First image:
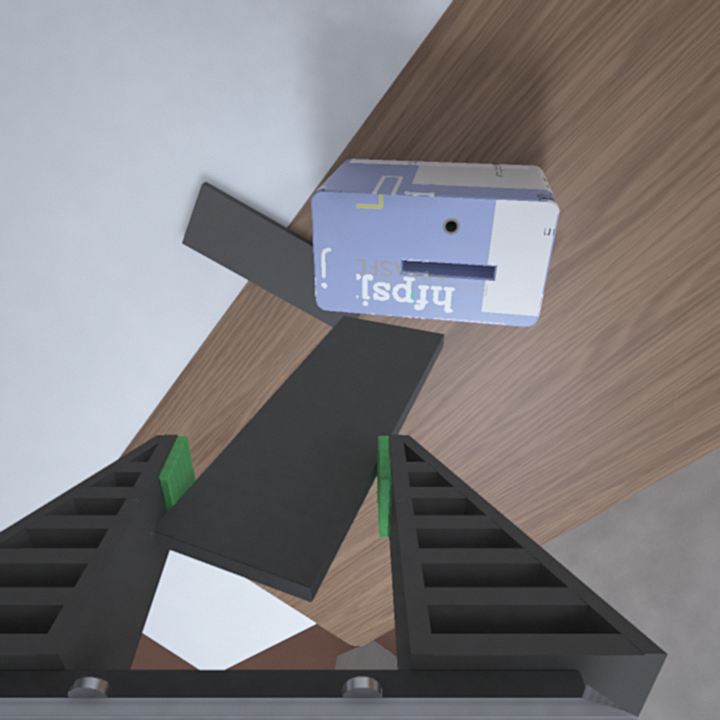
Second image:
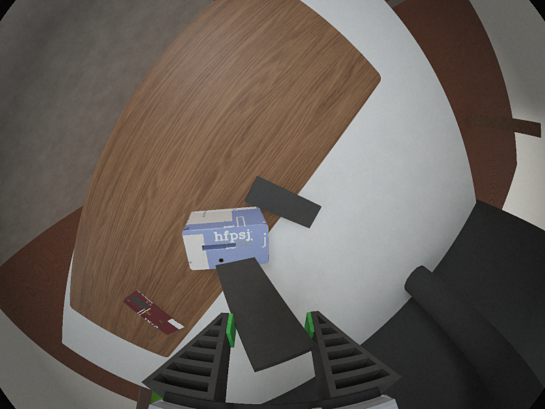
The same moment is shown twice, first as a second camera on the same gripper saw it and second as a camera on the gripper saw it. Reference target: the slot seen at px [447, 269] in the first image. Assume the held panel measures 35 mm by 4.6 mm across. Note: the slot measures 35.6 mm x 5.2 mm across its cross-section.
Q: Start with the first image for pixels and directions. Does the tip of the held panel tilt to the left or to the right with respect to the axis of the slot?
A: right

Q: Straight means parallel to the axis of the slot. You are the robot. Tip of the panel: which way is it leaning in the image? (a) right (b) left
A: a

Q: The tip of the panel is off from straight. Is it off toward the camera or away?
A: toward

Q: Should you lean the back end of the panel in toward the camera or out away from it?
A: toward

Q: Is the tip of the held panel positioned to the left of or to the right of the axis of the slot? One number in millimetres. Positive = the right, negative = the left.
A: -15

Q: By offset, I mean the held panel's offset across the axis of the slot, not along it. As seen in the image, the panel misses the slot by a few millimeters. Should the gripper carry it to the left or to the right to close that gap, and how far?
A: To the right, 15 mm

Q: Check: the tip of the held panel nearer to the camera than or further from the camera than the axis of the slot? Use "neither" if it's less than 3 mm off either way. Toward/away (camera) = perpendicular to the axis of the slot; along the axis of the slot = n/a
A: further

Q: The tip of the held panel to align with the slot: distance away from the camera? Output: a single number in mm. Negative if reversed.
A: -8
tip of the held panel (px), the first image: [392, 330]
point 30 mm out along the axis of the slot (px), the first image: [443, 303]
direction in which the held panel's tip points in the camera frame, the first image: [0.37, -0.50, 0.78]
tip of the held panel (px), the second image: [235, 263]
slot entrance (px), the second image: [219, 247]
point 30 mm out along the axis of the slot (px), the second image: [218, 263]
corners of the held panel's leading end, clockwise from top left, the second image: [215, 265], [254, 256], [254, 261], [216, 269]
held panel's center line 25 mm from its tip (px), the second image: [243, 280]
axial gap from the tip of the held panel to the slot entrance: 41 mm
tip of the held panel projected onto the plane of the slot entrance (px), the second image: [233, 240]
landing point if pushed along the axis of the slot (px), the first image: [405, 281]
